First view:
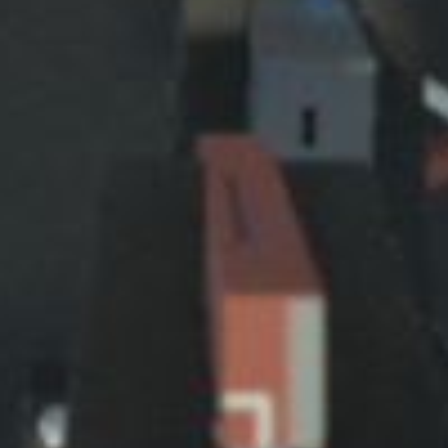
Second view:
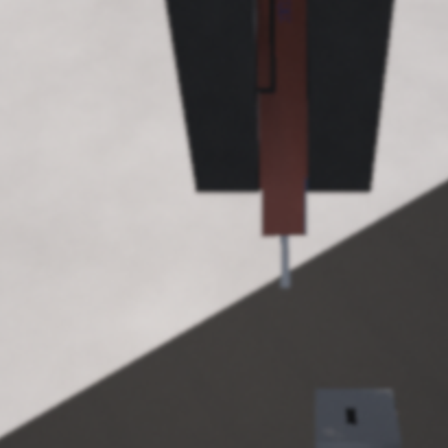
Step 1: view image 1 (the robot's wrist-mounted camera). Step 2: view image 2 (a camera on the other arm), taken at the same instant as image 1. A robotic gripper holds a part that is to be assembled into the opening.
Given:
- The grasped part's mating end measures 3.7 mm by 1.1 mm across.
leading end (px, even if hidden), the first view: [228, 167]
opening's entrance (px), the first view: [309, 127]
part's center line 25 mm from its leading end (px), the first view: [242, 235]
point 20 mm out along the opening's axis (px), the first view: [329, 193]
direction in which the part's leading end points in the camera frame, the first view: [0.00, -0.02, 1.00]
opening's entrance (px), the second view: [351, 415]
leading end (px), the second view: [285, 283]
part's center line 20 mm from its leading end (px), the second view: [283, 124]
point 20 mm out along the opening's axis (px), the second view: [355, 286]
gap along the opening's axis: 19.5 mm
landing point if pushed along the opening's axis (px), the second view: [287, 408]
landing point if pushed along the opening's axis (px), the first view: [220, 106]
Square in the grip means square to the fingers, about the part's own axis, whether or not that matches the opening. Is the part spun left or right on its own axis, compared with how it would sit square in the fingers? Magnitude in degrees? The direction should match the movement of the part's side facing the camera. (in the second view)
Unclear from this view: probably between 16° left and 14° right. I'd look again from closer, or from another side.
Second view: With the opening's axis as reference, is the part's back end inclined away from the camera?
yes
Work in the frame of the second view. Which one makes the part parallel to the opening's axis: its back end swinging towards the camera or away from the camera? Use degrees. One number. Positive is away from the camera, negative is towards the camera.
-7
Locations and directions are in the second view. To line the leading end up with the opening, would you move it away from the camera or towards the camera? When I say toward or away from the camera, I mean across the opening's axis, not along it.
towards
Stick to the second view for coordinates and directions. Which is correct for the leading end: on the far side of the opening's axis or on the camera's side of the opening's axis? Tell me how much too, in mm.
1.8 mm to the far side
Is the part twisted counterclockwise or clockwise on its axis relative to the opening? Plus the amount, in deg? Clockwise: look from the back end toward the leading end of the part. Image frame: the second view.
Hard to tell from this view: probably between 9° clockwise and 20° counterclockwise. A closer look or another angle would help.
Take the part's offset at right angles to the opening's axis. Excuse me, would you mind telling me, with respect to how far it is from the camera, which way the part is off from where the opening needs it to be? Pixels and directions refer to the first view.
Too near the camera
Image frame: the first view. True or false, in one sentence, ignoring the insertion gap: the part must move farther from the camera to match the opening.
True, it must move farther from the camera.
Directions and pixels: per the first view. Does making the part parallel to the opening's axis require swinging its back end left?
yes
